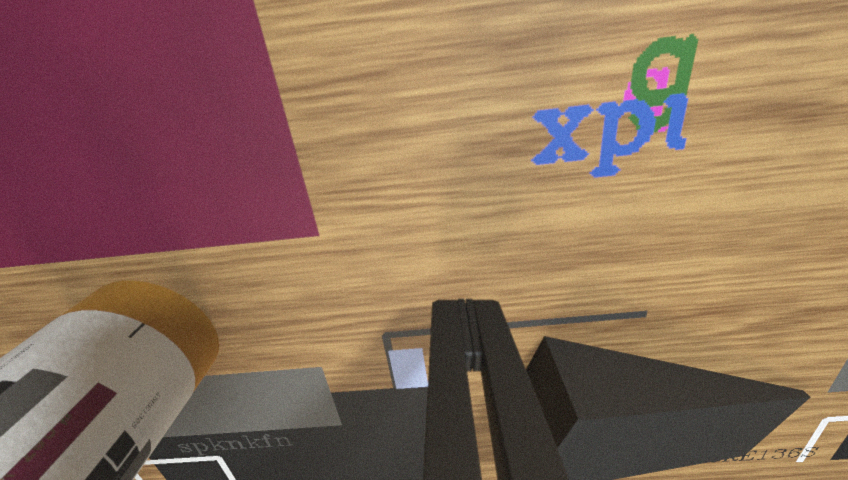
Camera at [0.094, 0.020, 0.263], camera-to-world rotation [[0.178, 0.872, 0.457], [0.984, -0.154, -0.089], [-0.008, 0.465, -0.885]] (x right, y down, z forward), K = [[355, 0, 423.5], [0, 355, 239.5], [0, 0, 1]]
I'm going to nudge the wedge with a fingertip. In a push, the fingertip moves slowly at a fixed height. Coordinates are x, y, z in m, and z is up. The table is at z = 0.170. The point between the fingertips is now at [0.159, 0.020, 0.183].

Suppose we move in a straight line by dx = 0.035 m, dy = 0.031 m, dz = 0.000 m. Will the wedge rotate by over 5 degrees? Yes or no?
No

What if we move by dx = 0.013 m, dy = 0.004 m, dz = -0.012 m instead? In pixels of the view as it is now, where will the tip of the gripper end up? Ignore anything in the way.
[478, 313]

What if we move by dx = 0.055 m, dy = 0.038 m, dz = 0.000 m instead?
[594, 417]

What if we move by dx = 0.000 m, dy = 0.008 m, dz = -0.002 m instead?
[493, 299]

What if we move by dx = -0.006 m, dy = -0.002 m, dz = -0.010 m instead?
[452, 268]

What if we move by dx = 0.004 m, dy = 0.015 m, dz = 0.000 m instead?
[517, 311]
